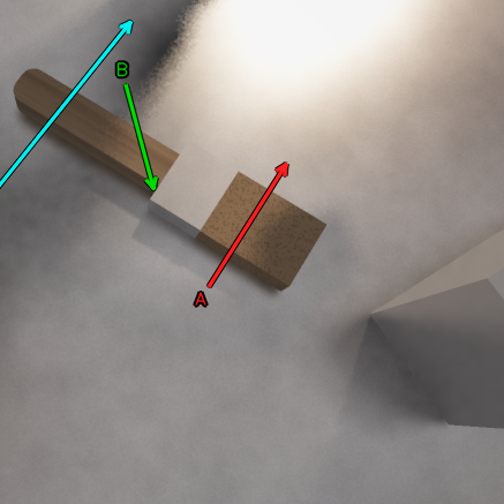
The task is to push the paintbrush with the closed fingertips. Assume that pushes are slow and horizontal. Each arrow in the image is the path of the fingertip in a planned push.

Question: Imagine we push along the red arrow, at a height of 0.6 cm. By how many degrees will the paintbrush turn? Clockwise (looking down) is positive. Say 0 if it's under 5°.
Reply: -36
